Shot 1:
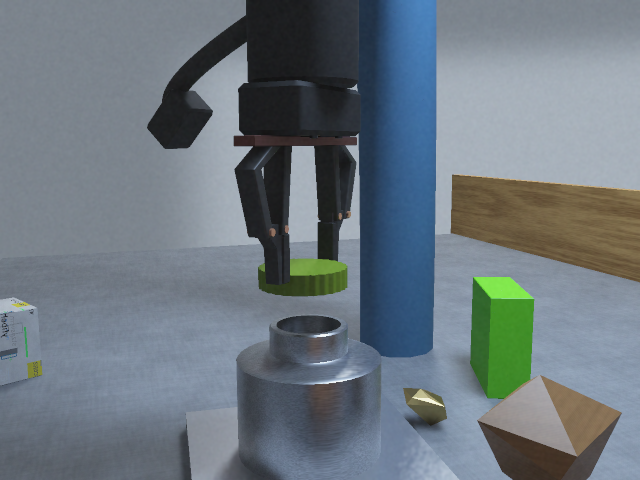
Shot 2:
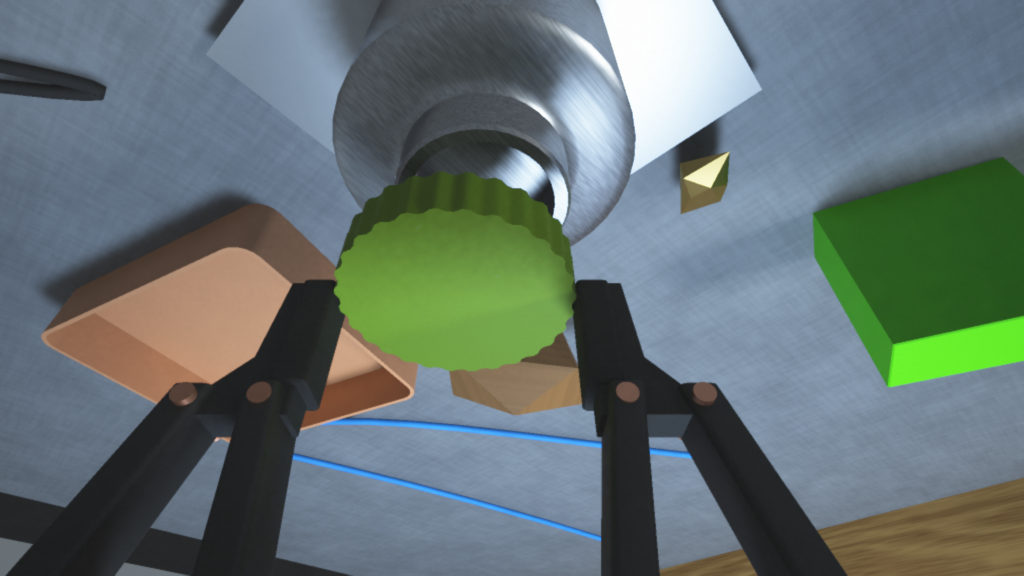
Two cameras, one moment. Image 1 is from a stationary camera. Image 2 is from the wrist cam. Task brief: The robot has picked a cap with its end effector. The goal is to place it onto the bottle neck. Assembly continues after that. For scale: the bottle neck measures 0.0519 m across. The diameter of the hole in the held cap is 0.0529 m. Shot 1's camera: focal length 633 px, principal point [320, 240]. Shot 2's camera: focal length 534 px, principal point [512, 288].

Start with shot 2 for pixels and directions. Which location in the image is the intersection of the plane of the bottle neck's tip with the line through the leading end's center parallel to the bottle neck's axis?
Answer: [466, 202]

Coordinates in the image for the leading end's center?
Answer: [460, 265]

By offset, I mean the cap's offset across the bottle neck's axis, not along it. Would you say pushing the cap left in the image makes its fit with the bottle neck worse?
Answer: Yes

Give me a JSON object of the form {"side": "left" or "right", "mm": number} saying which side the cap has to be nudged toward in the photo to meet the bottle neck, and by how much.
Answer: {"side": "right", "mm": 4.9}

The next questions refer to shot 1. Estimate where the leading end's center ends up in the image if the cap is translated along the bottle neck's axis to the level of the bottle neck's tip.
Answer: [303, 325]

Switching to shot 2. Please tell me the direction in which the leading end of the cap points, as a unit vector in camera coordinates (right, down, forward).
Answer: [0.00, -0.73, 0.69]

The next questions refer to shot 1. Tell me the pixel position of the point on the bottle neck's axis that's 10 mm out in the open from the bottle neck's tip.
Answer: [308, 309]

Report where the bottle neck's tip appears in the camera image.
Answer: [308, 324]

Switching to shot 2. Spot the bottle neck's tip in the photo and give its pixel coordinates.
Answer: [482, 205]

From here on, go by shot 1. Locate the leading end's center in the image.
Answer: [303, 286]

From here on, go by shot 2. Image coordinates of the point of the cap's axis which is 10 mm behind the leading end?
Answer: [457, 294]

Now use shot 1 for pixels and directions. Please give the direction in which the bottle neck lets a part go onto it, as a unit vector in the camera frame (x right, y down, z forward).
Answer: [0.00, 0.99, 0.15]

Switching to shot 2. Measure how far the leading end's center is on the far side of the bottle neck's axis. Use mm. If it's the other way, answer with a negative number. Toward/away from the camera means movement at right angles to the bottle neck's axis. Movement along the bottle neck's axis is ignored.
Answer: -0.7

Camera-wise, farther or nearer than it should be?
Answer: Nearer

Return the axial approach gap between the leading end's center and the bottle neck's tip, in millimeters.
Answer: 26.4

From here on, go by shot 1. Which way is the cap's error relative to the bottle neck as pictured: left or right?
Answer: Left

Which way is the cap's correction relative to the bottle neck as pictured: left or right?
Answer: Right

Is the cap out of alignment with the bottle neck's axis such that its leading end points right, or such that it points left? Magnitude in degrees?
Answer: 0°
